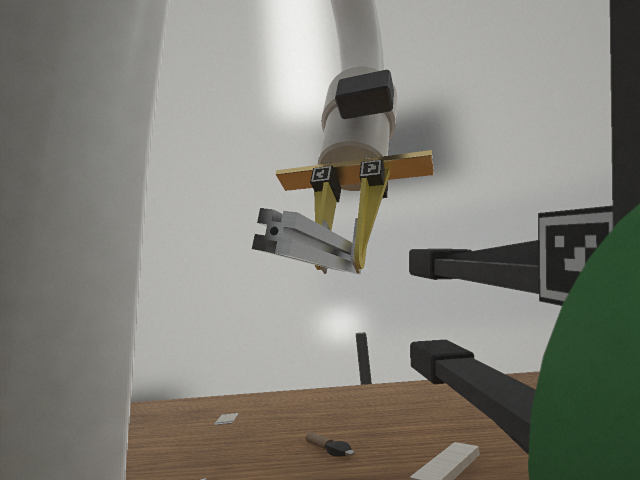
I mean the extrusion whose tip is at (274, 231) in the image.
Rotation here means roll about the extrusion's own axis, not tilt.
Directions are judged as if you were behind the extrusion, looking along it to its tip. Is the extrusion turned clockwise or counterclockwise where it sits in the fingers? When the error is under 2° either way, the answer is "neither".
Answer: Counterclockwise
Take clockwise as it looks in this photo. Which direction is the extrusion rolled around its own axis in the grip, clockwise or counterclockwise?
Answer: Clockwise
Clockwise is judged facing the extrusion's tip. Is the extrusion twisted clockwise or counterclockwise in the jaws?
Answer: Clockwise
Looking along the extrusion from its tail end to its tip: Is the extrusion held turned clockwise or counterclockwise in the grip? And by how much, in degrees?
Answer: Counterclockwise, 11°
